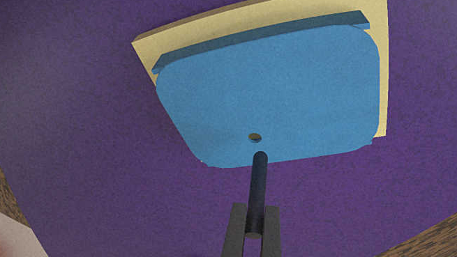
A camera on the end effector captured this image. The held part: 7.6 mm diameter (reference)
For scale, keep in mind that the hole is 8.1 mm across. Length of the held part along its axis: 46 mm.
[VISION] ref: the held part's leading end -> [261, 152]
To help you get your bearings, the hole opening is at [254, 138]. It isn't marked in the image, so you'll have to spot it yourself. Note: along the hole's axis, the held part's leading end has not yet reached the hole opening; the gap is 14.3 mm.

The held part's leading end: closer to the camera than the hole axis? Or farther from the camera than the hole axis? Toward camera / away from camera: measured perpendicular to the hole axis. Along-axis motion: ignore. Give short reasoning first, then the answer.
Tip at [261, 152], hole at [254, 138]
Gap along the axis ≈ 14.3 mm
Pushed straight in, it lands at [262, 133]
Its miss has a component of 5.4 px closer to the camera
Scale that way ≈ 1.26 px/mm
Offset = 5.4 / 1.26 = 4.3 mm
Answer: closer
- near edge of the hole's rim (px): [255, 133]
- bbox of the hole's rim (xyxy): [247, 133, 261, 143]
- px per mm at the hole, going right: 1.8
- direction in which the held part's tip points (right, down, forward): [0.08, -0.76, 0.65]
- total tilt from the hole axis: 3 deg
